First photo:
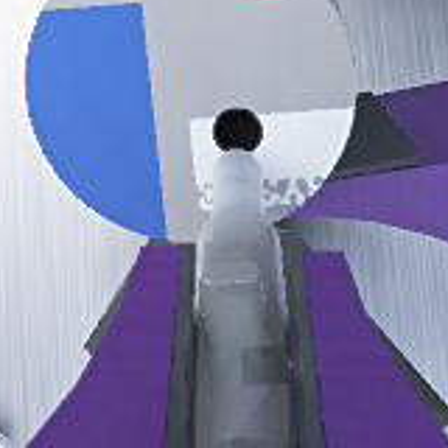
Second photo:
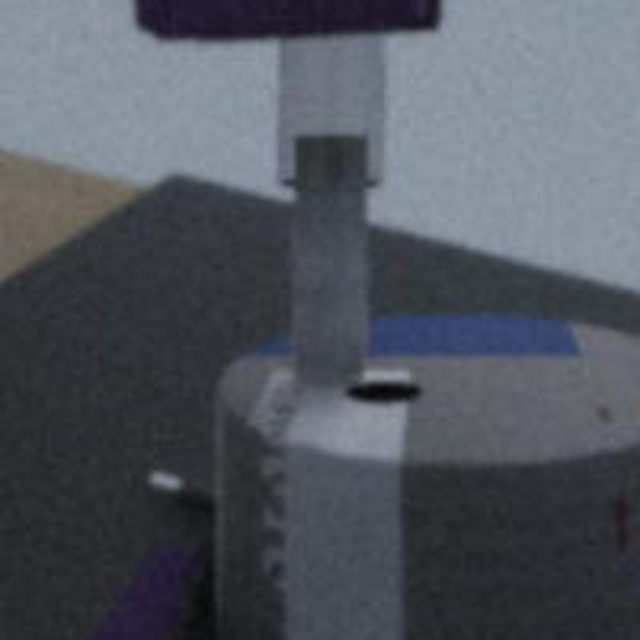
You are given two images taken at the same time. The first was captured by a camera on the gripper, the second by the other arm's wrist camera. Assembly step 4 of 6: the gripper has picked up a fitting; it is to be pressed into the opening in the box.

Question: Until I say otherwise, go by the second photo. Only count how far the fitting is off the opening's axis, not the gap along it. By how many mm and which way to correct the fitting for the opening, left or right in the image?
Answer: 3.5 mm right
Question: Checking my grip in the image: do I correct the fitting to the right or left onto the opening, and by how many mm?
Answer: Right, 3.5 mm
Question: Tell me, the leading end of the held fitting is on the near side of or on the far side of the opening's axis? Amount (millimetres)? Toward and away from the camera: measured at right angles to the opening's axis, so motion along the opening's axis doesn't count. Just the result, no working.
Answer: far side, 0.7 mm
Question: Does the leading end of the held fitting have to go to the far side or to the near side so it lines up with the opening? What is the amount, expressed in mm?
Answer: near side, 0.7 mm
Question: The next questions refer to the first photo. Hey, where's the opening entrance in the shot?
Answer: (237, 131)
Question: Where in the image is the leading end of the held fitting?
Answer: (237, 172)
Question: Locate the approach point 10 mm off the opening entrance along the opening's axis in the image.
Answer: (238, 188)
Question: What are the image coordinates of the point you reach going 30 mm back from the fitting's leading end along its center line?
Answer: (242, 409)
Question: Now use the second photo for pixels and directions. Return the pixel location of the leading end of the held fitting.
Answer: (328, 376)
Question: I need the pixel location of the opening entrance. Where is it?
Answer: (383, 391)
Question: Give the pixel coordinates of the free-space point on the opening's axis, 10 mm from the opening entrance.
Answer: (381, 233)
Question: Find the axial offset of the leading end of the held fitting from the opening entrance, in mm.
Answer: 0.9 mm
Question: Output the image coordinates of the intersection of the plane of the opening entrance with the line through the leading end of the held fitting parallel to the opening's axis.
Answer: (328, 389)
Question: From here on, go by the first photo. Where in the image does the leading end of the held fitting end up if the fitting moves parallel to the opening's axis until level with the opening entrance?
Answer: (237, 167)
